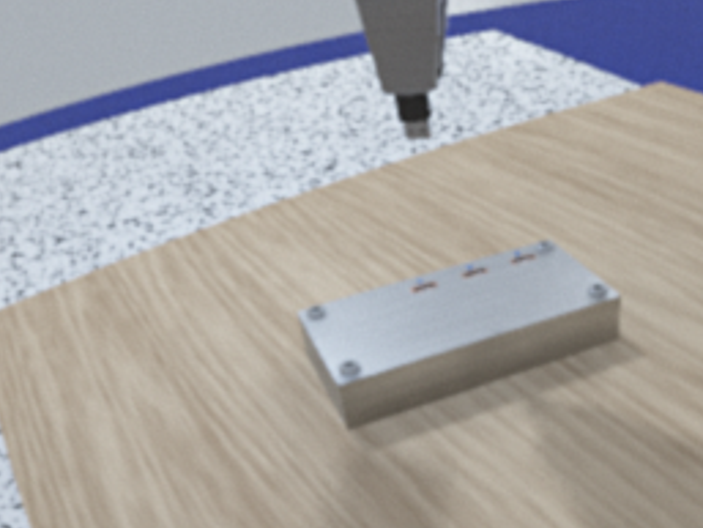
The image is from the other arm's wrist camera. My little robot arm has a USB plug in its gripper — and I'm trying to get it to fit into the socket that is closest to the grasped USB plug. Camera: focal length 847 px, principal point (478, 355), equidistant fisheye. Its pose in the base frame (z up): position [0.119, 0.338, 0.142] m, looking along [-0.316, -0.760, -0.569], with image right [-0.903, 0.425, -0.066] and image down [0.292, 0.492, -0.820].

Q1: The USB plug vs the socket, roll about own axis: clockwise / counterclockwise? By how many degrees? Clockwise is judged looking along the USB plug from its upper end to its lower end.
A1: Hard to tell from this view: probably between 49 degrees clockwise and 0 degrees. A closer look or another angle would help.

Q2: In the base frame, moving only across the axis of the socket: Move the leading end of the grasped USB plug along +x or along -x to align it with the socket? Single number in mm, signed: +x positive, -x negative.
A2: 4

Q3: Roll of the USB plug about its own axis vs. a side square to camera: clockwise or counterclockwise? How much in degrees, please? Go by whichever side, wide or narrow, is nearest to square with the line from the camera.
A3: Hard to tell from this view: probably between 32 degrees clockwise and 17 degrees counterclockwise. I'd look again from closer, or from another side.

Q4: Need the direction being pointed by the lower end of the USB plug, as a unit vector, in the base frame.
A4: [-0.10, -0.07, -0.99]

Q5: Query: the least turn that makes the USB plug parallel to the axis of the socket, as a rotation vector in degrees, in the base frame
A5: [4, -6, 0]

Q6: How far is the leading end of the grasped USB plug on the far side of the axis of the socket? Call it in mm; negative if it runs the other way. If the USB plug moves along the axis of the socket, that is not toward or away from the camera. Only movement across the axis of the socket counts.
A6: 1

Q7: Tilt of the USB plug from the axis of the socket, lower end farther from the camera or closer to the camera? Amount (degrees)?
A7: Hard to tell from this view: probably between 12 degrees closer and 17 degrees farther. A closer look or another angle would help.

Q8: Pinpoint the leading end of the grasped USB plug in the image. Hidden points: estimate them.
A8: (419, 138)

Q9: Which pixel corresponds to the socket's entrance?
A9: (424, 287)

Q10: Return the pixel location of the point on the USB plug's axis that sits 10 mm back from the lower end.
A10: (413, 110)

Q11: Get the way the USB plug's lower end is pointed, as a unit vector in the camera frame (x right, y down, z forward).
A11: [0.13, 0.75, 0.65]

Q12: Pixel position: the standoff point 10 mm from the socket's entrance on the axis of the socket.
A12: (421, 262)

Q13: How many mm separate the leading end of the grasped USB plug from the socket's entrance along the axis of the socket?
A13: 54 mm

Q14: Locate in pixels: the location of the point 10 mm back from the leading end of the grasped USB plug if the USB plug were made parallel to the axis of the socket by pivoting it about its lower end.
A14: (416, 109)

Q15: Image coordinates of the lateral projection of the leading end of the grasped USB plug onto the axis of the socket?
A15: (407, 141)

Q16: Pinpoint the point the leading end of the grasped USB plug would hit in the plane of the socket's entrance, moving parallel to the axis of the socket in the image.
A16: (434, 284)
